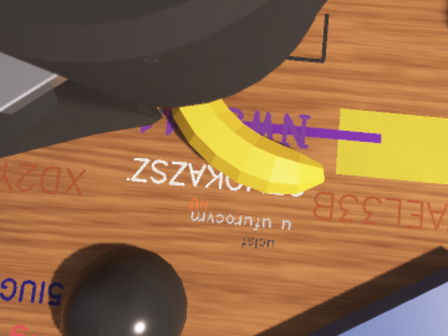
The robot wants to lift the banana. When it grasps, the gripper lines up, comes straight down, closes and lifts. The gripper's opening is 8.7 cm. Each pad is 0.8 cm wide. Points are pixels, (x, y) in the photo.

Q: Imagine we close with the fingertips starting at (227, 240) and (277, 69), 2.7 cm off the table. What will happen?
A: The fingers miss it, and close on air.
